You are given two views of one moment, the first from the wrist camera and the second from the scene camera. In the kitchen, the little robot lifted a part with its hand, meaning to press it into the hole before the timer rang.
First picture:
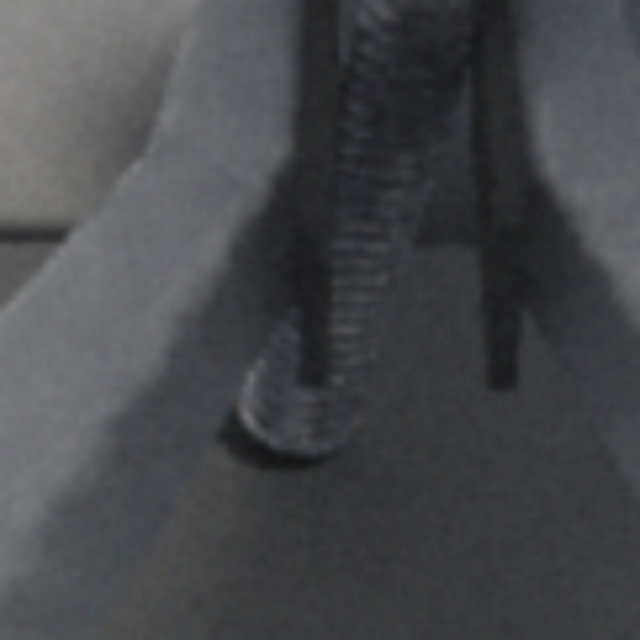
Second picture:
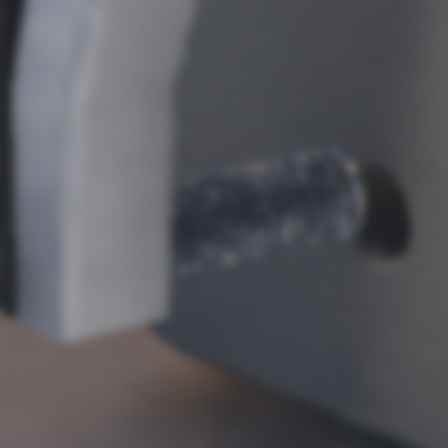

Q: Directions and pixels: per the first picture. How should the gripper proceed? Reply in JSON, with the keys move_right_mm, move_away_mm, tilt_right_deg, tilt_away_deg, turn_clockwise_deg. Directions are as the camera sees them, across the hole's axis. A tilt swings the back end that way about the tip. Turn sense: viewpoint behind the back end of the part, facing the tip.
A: {"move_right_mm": -0.9, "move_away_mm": 3.3, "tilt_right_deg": -15, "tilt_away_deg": -5, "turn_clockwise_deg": 0}
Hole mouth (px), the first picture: (284, 421)
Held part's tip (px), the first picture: (294, 418)
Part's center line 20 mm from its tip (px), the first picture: (355, 224)
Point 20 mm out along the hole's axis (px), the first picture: (281, 238)
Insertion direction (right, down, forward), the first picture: [-0.01, 0.85, 0.53]
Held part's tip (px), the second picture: (345, 191)
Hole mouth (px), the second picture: (374, 216)
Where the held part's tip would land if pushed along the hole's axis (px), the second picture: (368, 185)
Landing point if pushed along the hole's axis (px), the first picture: (295, 447)
